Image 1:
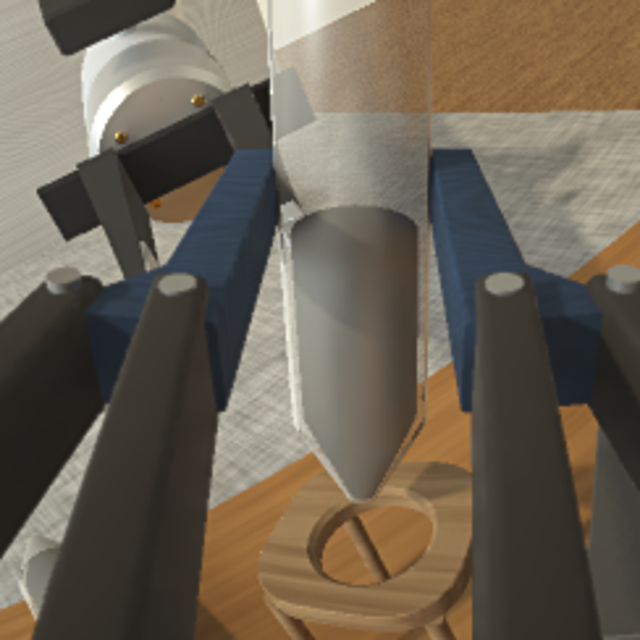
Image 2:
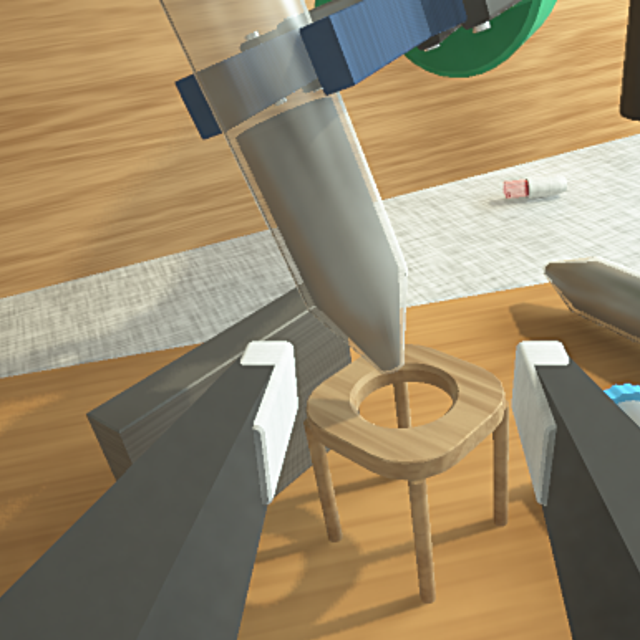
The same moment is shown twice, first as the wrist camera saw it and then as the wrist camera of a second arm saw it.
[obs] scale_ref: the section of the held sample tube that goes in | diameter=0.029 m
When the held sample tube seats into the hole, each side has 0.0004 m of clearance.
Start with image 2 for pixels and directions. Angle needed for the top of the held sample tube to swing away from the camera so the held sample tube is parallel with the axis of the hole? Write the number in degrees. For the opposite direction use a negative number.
-6
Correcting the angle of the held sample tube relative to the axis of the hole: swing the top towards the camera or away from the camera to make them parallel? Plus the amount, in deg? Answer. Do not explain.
Towards, 6°
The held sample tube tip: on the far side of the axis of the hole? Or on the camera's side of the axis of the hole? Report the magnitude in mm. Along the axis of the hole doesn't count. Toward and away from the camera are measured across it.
Camera's side, 2.5 mm
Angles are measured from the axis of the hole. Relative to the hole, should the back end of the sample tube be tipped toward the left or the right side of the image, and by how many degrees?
Toward the right side, 15 degrees
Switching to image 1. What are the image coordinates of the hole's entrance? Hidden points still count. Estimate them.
[371, 534]
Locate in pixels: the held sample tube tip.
[362, 493]
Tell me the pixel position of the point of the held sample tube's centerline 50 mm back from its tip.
[357, 324]
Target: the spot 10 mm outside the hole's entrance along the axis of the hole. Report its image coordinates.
[358, 509]
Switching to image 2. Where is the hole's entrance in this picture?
[404, 393]
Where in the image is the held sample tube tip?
[391, 367]
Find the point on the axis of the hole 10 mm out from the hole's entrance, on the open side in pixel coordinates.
[401, 366]
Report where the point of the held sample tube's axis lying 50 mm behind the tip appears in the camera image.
[320, 203]
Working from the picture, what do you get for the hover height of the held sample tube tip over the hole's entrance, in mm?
11.7 mm
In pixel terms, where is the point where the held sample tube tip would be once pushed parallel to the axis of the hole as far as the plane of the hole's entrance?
[395, 399]
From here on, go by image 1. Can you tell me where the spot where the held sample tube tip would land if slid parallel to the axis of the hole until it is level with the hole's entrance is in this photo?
[377, 523]
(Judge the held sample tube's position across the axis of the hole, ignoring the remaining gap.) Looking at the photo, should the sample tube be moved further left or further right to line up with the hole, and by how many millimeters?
Further left, 2.5 mm
